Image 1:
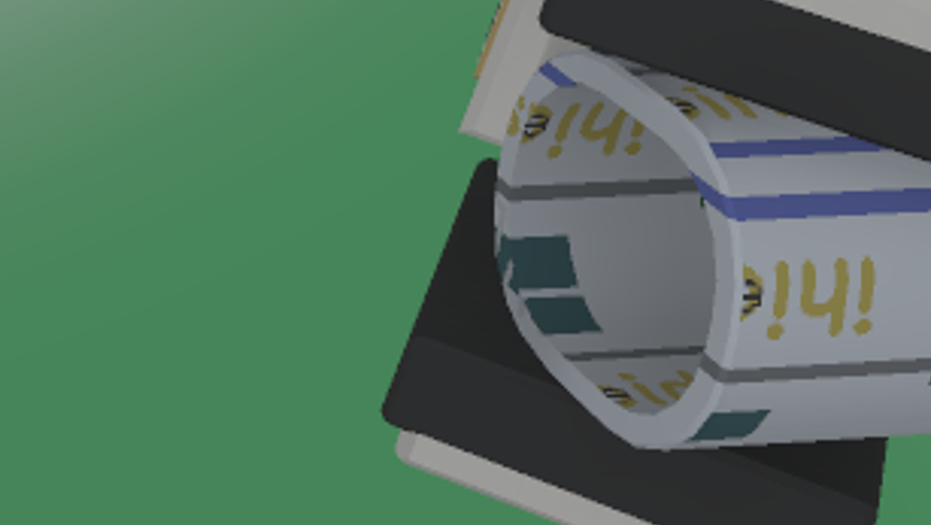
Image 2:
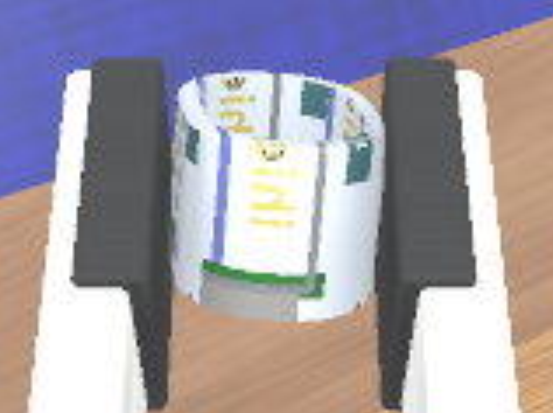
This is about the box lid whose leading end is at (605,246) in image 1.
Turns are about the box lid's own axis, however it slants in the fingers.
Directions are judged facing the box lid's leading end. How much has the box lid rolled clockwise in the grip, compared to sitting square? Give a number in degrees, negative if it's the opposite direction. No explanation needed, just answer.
-10
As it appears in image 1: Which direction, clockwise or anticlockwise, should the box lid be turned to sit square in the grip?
clockwise
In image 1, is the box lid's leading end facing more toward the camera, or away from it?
toward
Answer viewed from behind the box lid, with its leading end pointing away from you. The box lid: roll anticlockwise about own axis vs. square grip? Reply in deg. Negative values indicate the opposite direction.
-10
